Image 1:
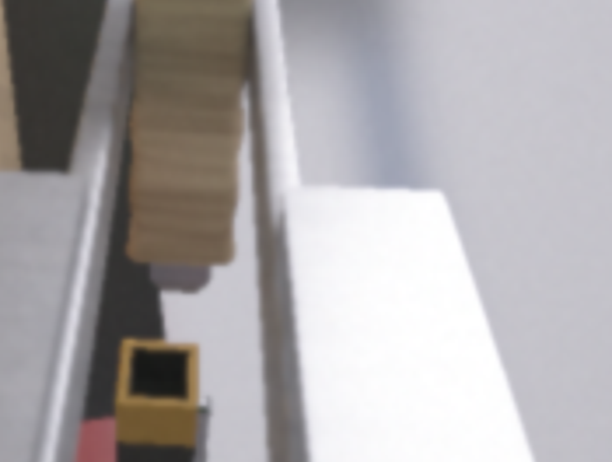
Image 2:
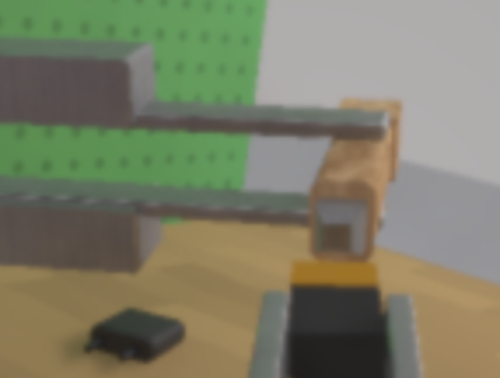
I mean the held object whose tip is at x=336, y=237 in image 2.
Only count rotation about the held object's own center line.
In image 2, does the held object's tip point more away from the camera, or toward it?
Toward
